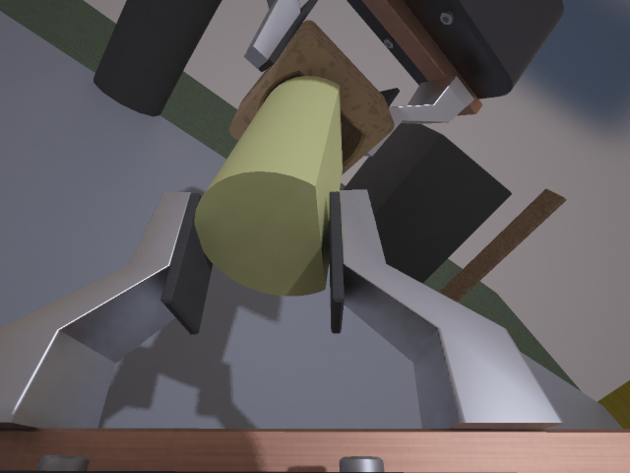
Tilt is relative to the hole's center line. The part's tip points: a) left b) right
b

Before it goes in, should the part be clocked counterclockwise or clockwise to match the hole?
counterclockwise

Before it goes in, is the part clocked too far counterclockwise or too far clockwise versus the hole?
clockwise

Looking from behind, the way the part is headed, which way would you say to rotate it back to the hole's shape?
Counterclockwise.
